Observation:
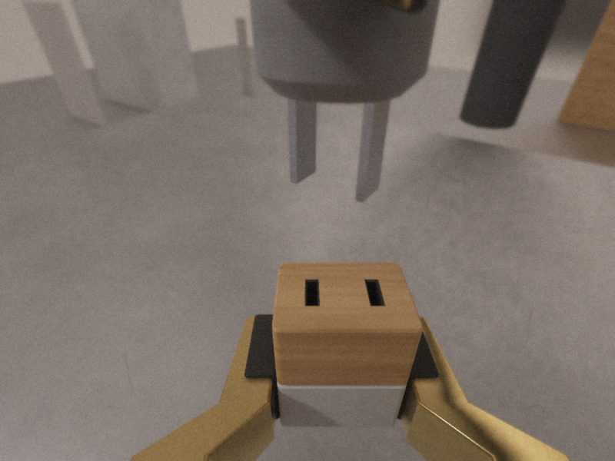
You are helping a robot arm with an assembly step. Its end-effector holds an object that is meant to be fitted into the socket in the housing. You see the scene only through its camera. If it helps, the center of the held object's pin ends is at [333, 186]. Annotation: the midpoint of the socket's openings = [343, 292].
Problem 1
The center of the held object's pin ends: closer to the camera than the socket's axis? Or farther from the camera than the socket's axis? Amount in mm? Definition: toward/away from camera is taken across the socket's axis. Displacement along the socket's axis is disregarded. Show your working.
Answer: Tip at [333, 186], socket at [343, 292]
Gap along the axis ≈ 21.9 mm
Pushed straight in, it lands at [329, 280]
Its miss has a component of 10.3 px farther from the camera
Scale that way ≈ 3.31 px/mm
Offset = 10.3 / 3.31 = 3.1 mm
So: 3.1 mm farther
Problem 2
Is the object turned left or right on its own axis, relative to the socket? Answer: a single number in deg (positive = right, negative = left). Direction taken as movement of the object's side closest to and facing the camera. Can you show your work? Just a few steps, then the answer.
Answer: Across its tip, its midline runs from [299, 177] to [371, 196]
Matched to the socket, that would run from [293, 186] to [374, 186]
So it's rolled about 33° left
So: -33
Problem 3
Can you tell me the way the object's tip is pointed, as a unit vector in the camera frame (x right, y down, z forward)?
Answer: [0.00, 0.84, 0.55]
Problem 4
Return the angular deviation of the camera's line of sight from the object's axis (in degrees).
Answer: 65
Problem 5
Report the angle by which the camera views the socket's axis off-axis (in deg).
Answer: 46
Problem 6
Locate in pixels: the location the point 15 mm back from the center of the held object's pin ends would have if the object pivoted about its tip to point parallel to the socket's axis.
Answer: [338, 95]
